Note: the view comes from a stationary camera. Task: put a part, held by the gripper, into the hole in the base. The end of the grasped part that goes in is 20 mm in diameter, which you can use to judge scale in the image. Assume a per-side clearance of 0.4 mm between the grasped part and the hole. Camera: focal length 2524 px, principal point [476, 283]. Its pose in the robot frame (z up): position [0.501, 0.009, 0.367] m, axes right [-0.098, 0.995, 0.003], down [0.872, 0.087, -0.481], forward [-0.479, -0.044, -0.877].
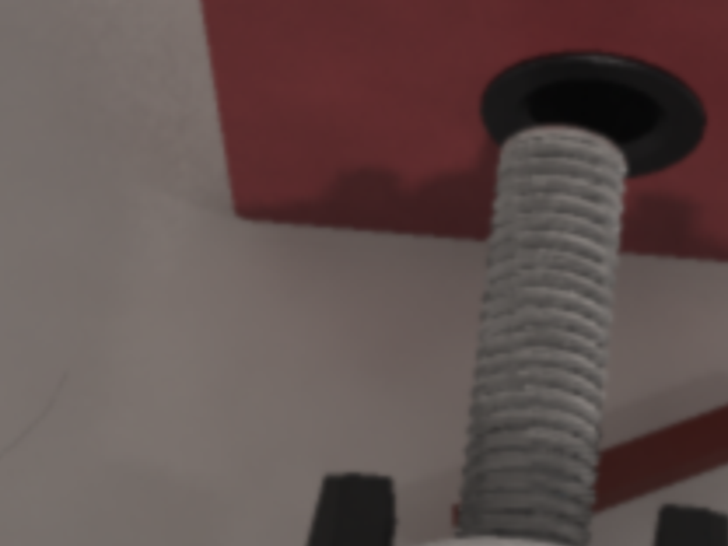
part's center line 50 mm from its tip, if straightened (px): [535, 449]

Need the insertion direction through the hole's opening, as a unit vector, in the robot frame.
[-1.00, 0.00, 0.00]
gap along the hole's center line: 9 mm

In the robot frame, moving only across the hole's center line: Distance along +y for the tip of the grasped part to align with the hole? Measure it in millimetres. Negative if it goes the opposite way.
4
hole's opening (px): [592, 122]
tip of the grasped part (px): [563, 156]
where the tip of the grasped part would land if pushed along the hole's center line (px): [567, 107]

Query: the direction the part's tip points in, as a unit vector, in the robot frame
[-1.00, 0.01, 0.03]

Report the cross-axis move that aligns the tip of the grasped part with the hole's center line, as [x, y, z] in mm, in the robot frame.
[0.0, 4.0, -3.7]

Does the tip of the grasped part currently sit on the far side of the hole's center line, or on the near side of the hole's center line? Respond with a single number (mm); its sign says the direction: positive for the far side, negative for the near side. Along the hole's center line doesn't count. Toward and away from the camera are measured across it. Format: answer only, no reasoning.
-4
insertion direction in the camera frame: [0.10, -0.87, 0.48]
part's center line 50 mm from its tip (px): [531, 452]
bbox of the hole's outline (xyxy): [527, 85, 658, 157]

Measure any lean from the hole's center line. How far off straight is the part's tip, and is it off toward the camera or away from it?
2°, toward the camera

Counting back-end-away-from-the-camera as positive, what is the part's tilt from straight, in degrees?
2 degrees

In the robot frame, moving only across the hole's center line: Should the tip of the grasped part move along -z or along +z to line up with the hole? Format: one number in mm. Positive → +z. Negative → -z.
-4
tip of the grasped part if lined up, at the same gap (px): [587, 171]
